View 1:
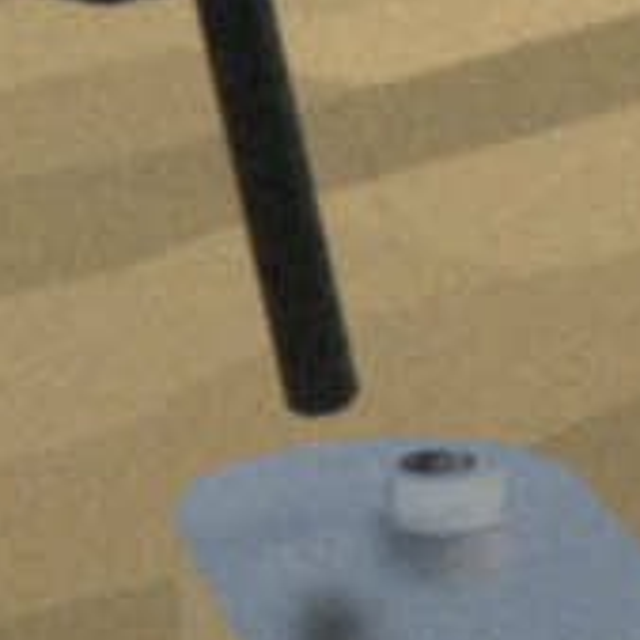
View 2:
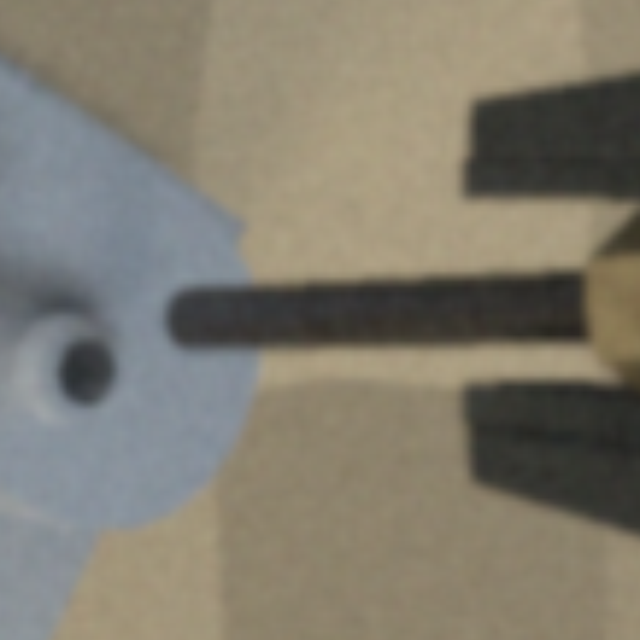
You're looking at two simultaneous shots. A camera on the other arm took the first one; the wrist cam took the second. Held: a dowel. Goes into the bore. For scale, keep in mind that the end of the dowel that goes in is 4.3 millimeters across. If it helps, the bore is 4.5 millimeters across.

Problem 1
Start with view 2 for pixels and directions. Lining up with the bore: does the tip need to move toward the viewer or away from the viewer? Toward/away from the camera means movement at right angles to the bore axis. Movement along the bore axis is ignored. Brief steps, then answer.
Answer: View 2: tip at (182, 319), bore at (86, 371)
View 1: tip at (325, 409), bore at (436, 462)
Let g be the gap along the axis, d the offset away from view 2's camera, and s the offset downward in view 2
s ≈ -4.1 mm
In view 2 it looks 5.7 mm out along the axis: 0.54 g + 0.84 d + 0.02 s = 5.7
In view 1 it looks 3.3 mm out along the axis: 0.95 g + 0.26 d + 0.19 s = 3.3
Solving: g = 2.9 mm, d = 5.0 mm
Answer: toward
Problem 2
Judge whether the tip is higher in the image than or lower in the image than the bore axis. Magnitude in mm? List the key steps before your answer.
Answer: Tip at (182, 319), bore at (86, 371)
Gap along the axis ≈ 3.0 mm
Pushed straight in, it lands at (156, 317)
Its miss has a component of 61.9 px toward the top of the picture
Scale that way ≈ 15.27 px/mm
Offset = 61.9 / 15.27 = 4.1 mm
Answer: higher, 4.1 mm
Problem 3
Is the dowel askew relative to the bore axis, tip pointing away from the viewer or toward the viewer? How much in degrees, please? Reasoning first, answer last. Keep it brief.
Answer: If it were straight, the dowel would be seen about 35° from end-on
It's seen about 44° from end-on
Its tail end leans 44 - 35 = 9° away from the viewer, so its tip points toward the viewer
Answer: toward, 9°
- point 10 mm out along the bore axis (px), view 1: (428, 293)
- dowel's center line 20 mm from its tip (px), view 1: (249, 70)
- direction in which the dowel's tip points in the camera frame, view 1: [0.23, 0.95, 0.21]
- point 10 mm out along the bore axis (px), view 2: (176, 383)
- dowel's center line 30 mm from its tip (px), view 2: (566, 306)
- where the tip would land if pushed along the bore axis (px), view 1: (328, 458)
